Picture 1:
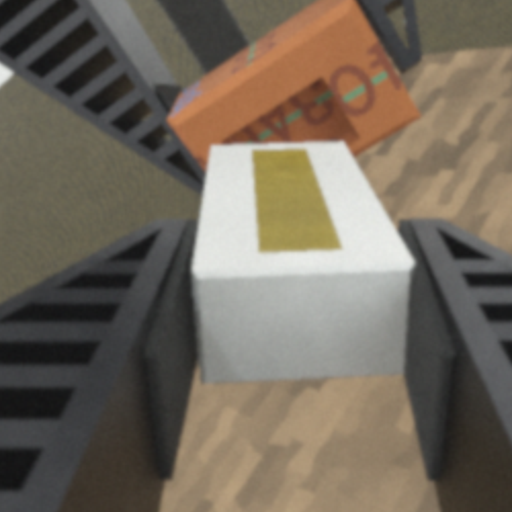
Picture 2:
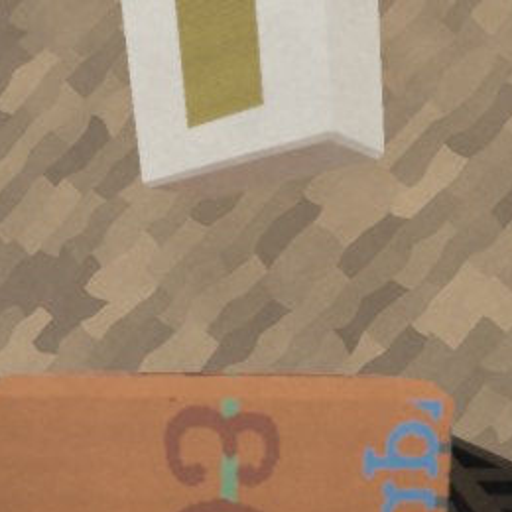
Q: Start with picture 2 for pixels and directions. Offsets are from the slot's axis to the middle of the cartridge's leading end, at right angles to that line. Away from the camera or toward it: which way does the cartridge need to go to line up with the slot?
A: away
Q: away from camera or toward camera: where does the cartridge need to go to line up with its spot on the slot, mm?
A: away from camera, 1.5 mm
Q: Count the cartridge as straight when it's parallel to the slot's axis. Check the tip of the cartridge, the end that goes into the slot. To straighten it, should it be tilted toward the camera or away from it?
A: Toward the camera
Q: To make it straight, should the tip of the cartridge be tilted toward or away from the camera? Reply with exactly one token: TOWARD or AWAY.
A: TOWARD
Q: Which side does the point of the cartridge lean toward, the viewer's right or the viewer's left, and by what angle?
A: The viewer's right, 6°
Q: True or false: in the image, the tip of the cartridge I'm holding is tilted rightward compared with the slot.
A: True
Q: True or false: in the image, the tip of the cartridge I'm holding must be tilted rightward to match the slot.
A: False
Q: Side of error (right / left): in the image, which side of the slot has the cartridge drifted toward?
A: Right
